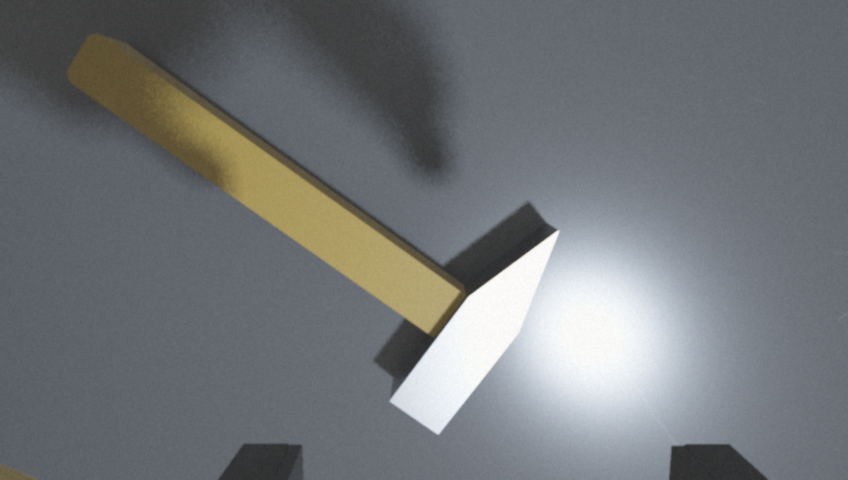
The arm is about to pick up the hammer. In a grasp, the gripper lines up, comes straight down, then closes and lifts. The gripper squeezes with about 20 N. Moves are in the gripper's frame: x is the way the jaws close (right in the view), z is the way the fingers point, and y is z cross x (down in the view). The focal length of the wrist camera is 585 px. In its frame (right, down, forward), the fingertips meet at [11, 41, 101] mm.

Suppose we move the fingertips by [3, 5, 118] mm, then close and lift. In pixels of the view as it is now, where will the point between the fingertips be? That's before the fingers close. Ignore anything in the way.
[462, 312]

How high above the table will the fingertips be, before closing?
8 mm

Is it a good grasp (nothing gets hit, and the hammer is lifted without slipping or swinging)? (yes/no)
yes
